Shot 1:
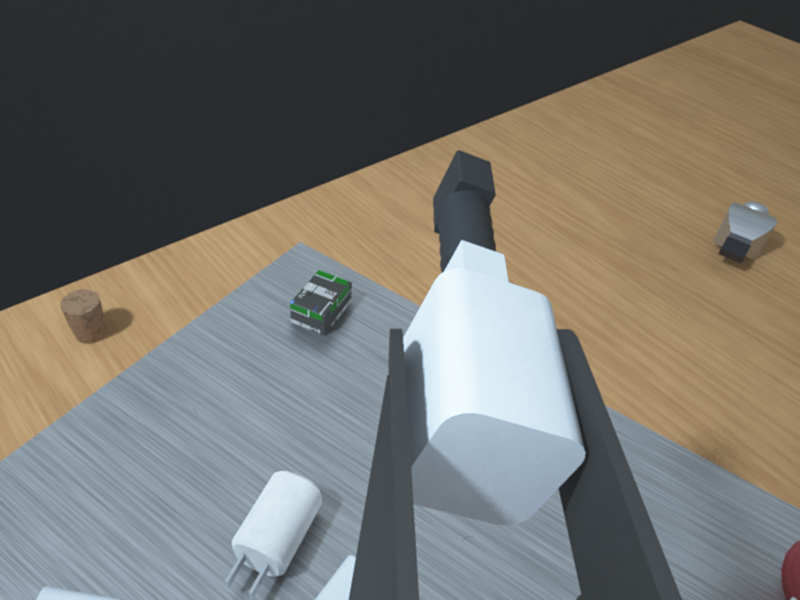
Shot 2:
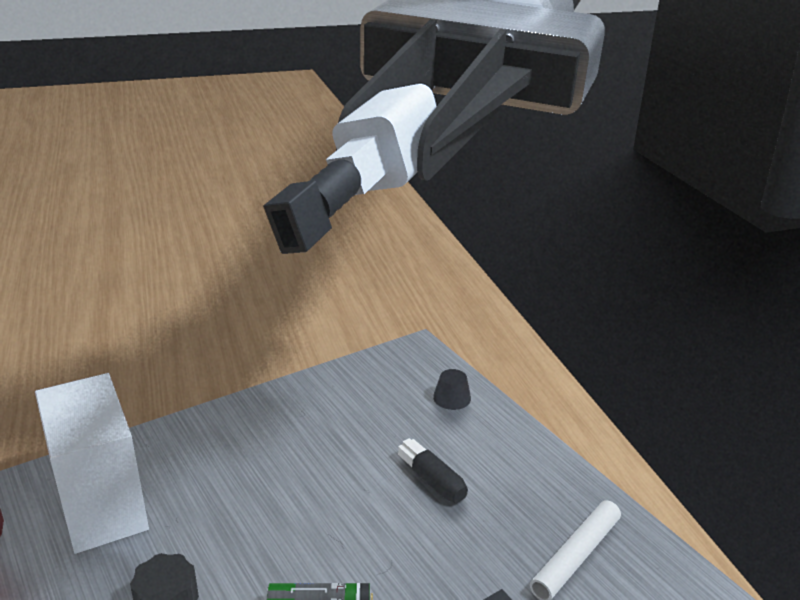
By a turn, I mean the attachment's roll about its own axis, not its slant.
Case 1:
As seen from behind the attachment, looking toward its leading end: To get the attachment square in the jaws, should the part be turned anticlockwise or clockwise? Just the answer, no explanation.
Anticlockwise
